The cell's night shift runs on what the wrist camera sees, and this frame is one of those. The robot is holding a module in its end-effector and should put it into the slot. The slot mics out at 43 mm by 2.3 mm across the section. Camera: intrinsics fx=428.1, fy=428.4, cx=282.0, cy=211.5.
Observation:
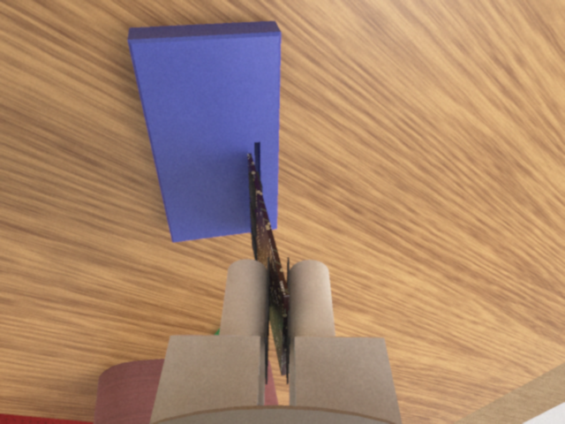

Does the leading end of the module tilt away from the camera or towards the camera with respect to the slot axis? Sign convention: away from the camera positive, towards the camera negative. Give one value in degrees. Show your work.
Leading end at (250, 196)
50 mm back along its center line: (273, 293)
If it were straight, that would be at (273, 295)
The difference has a component of 1.7 px towards the camera
At about 1.82 px/mm, that's 1.7 / 1.82 = 0.9 mm
Its tail end leans asin(0.9 / 50) = 1° that way, so its leading end points away from the camera
=> 1
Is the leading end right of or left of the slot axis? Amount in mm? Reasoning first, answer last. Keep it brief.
Leading end at (250, 196), slot at (258, 186)
Gap along the axis ≈ 1.7 mm
Pushed straight in, it lands at (250, 193)
Its miss has a component of 9.2 px left
Scale that way ≈ 2.44 px/mm
Offset = 9.2 / 2.44 = 3.8 mm
=> 3.8 mm left
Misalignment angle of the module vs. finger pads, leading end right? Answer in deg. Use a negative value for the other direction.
-12
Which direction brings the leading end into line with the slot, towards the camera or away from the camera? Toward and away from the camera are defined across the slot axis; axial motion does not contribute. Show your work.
Leading end at (250, 196), slot at (258, 186)
Gap along the axis ≈ 1.7 mm
Pushed straight in, it lands at (250, 193)
Its miss has a component of 5.1 px away from the camera
Scale that way ≈ 1.86 px/mm
Offset = 5.1 / 1.86 = 2.7 mm
=> towards
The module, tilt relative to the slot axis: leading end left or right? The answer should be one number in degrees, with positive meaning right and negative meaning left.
0
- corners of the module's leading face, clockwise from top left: (247, 153), (251, 153), (254, 232), (250, 233)
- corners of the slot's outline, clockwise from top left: (254, 142), (260, 141), (261, 224), (256, 224)
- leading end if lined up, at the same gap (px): (258, 189)
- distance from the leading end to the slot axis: 4.6 mm
